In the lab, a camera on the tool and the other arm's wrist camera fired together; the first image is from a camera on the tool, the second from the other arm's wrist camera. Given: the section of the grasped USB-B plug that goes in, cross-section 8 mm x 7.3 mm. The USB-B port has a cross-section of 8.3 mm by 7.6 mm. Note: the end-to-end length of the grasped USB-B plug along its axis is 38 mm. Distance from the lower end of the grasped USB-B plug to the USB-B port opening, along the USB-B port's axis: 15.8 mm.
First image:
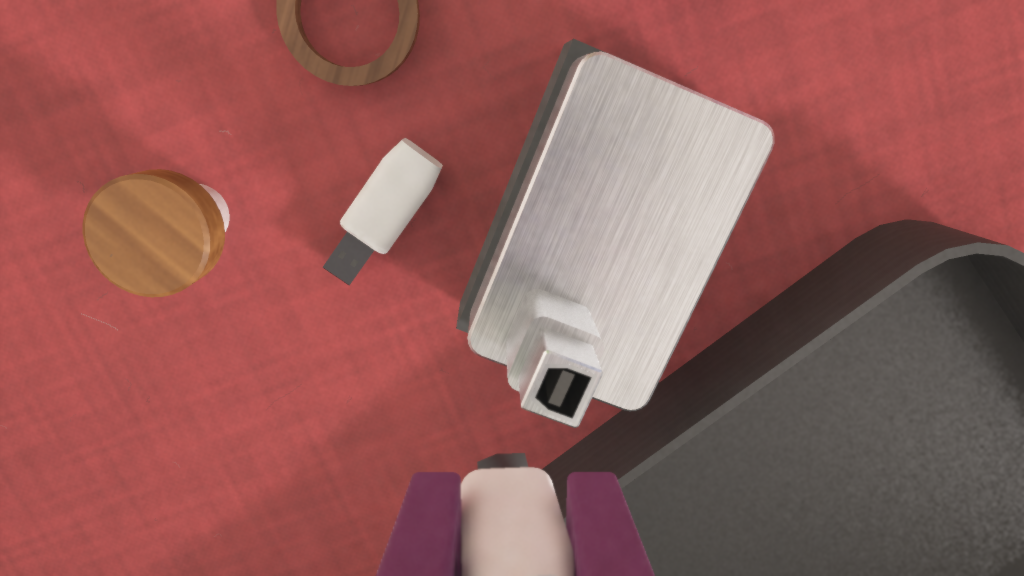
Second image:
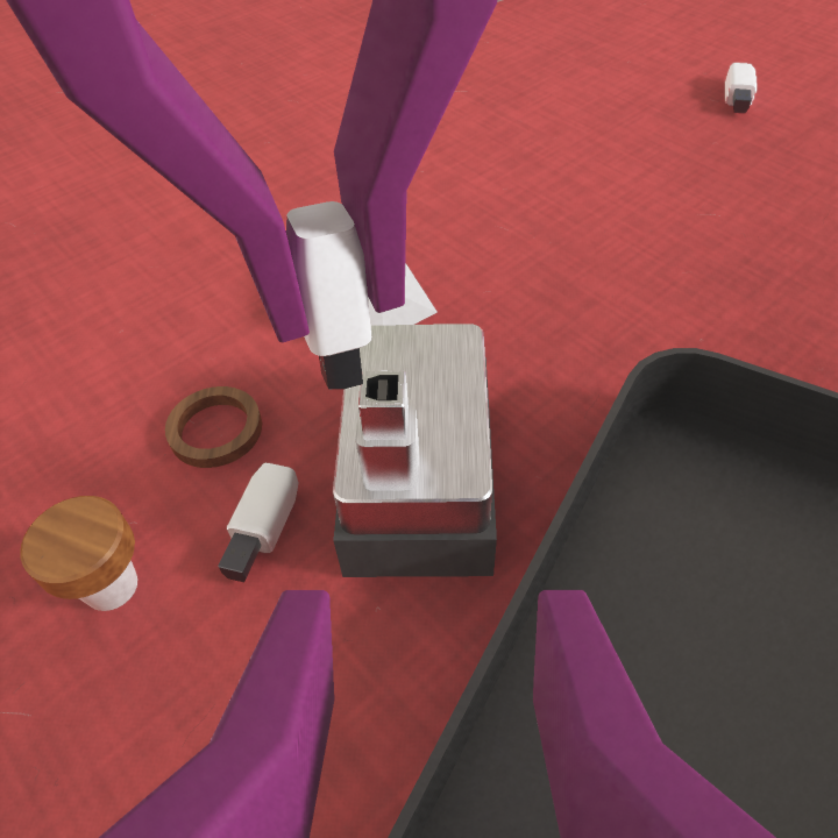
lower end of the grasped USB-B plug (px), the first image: [501, 477]
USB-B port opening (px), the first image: [561, 390]
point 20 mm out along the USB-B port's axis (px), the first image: [574, 444]
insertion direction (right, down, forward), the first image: [-0.02, -0.27, 0.96]
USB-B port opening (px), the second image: [382, 387]
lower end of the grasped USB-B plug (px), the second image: [341, 377]
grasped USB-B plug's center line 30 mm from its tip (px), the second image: [325, 256]
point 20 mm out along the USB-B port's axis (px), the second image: [375, 327]
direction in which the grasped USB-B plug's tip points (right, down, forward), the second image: [0.02, 0.72, 0.69]
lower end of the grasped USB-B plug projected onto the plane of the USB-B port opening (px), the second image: [349, 424]
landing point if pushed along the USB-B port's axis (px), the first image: [500, 431]

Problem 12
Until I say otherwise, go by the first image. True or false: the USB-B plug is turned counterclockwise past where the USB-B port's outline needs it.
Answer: True

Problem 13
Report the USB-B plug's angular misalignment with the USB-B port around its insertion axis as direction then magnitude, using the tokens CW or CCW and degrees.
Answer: CCW 22

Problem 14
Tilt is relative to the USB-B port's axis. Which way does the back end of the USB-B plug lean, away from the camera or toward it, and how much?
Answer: Toward the camera, 6 degrees.

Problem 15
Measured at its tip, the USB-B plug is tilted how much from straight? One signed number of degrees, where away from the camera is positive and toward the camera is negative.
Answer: +6°

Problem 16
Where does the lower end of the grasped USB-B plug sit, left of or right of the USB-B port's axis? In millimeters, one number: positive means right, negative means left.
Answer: -11.4

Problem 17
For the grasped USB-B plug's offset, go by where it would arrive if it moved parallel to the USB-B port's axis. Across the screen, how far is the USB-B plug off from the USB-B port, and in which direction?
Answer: 11.4 mm to the left

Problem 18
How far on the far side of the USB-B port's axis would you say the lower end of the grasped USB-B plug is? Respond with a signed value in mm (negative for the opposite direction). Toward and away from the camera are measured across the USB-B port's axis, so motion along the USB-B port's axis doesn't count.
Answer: 6.3

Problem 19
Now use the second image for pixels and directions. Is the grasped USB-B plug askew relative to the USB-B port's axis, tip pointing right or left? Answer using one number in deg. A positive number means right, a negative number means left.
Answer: -2
